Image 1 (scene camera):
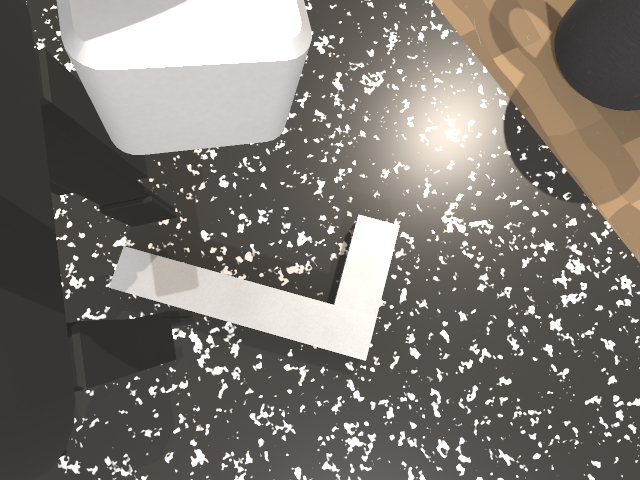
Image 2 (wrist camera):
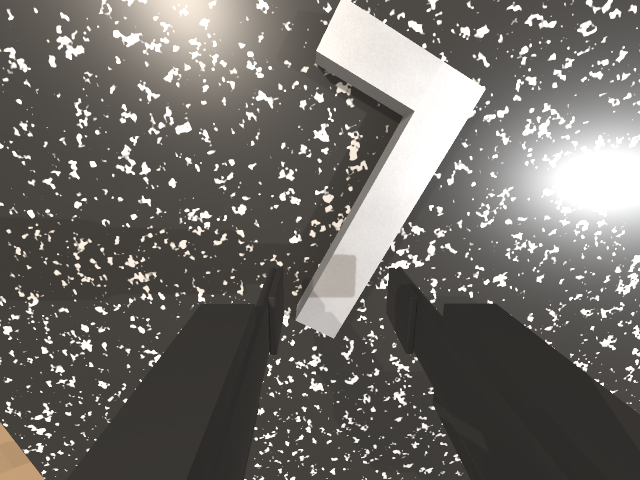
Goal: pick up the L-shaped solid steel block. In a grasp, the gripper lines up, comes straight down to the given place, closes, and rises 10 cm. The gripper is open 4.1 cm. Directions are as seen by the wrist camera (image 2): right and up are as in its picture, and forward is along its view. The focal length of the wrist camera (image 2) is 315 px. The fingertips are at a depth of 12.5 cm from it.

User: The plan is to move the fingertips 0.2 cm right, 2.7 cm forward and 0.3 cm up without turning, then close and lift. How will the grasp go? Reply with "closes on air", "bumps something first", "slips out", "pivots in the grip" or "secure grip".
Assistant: secure grip

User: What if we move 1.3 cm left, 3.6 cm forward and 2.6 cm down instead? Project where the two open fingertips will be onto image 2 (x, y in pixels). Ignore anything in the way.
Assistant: [267, 330] and [347, 330]
